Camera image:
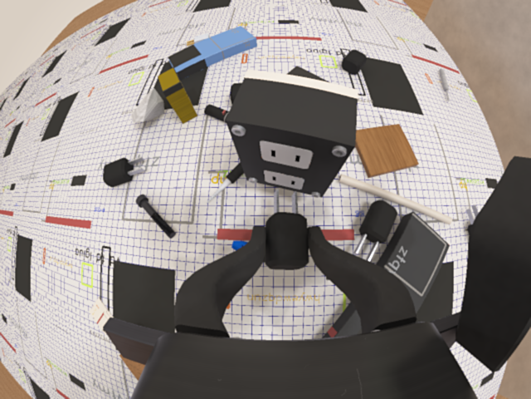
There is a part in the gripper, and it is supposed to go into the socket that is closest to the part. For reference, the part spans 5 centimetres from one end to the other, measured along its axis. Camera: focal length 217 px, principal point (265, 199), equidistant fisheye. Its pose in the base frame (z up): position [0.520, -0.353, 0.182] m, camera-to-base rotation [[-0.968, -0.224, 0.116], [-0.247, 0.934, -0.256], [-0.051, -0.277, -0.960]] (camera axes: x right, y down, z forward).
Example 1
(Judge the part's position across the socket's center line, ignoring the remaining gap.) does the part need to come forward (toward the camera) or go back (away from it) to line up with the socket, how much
forward, 4.1 mm
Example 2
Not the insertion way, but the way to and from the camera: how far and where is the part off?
4.1 mm too far from the camera
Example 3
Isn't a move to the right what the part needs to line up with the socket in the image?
No
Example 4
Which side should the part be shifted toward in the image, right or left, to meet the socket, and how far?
Left, 2.9 mm
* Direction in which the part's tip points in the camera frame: [0.01, -0.90, 0.44]
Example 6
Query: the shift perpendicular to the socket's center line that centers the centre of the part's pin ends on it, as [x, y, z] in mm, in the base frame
[2.7, 0.0, 4.2]
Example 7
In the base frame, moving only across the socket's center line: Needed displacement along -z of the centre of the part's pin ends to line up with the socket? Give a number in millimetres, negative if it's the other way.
-4.2
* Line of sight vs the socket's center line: 69°
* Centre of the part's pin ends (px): (285, 192)
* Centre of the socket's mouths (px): (283, 180)
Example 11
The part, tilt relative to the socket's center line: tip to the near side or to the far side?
Far side
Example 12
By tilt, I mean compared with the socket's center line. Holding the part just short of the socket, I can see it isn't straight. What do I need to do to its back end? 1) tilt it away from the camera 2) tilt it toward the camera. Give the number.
1
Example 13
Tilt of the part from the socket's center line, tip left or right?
Left
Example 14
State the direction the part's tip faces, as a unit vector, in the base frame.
[0.24, -0.96, -0.18]
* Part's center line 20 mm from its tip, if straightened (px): (278, 221)
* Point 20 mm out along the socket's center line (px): (276, 209)
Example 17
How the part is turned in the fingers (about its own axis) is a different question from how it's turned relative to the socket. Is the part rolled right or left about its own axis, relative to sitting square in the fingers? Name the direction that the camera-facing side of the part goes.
Right
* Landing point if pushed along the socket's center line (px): (287, 183)
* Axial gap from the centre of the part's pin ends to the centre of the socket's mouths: 6.2 mm
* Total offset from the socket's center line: 5.0 mm
